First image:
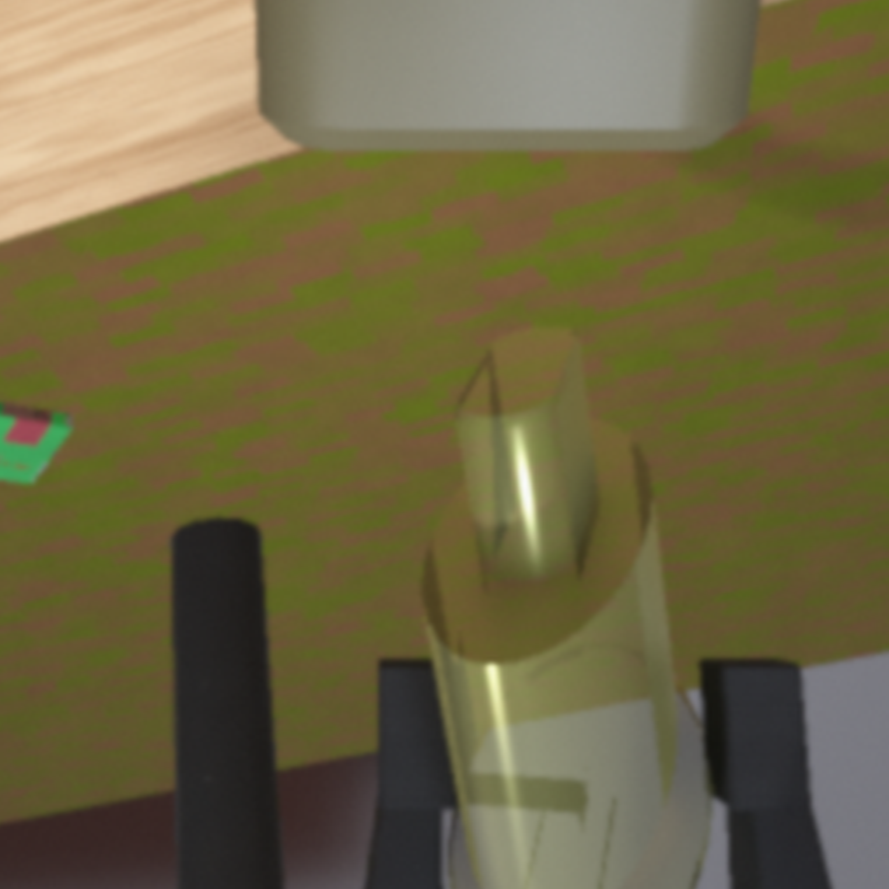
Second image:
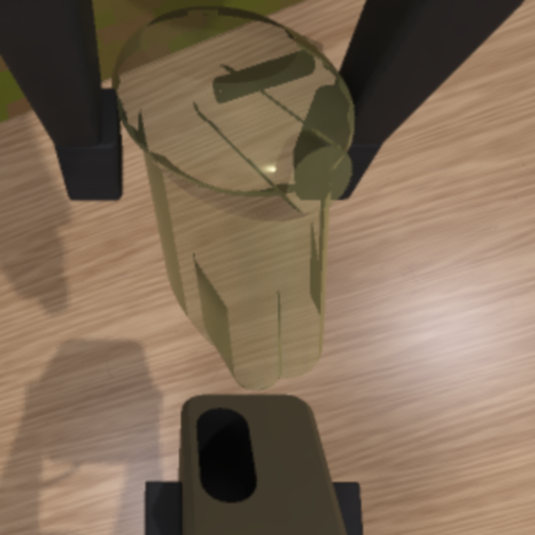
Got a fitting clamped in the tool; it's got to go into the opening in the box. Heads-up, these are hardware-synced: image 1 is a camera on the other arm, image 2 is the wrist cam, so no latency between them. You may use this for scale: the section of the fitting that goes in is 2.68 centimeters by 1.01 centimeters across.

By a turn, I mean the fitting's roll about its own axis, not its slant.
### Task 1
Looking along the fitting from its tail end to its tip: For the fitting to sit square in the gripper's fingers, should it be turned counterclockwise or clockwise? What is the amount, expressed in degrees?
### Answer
Clockwise, 18 degrees
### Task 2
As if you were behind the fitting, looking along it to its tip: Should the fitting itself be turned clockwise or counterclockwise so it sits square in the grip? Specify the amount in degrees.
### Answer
Clockwise, 18 degrees
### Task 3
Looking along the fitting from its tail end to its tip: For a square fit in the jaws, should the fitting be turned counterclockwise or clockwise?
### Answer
Clockwise
